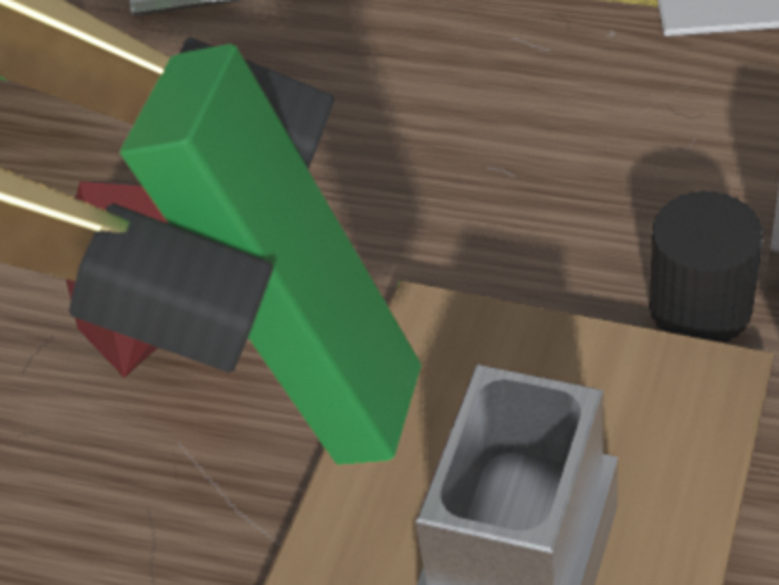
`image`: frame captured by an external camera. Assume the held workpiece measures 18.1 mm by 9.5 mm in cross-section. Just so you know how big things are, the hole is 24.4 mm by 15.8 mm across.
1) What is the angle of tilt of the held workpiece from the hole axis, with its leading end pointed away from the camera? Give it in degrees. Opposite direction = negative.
-9
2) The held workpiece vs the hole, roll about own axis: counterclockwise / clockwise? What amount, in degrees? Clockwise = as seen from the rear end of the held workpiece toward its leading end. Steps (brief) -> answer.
Across its leading end, its midline runs from (350, 416) to (410, 410)
Matched to the hole, that would run from (351, 413) to (408, 413)
So it's rolled about 6° counterclockwise
Answer: Counterclockwise, 6°
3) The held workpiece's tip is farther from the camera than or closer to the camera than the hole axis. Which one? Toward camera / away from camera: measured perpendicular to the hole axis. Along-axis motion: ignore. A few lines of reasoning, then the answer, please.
Leading end at (379, 413), hole at (512, 452)
Gap along the axis ≈ 4.4 mm
Pushed straight in, it lands at (383, 431)
Its miss has a component of 39.1 px farther from the camera
Scale that way ≈ 5.76 px/mm
Offset = 39.1 / 5.76 = 6.8 mm
Answer: Farther
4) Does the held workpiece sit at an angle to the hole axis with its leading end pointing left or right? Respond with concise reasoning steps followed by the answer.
Leading end at (379, 413)
50 mm back along its center line: (209, 146)
If it were straight, that would be at (328, 157)
The difference has a component of 121.4 px left
At about 8.72 px/mm, that's 121.4 / 8.72 = 13.9 mm
Its rear end leans asin(13.9 / 50) = 16° that way, so its leading end points right
Answer: Right
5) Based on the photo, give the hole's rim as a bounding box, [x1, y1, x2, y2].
[441, 379, 580, 530]
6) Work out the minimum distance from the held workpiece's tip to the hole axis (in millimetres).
18.9 mm
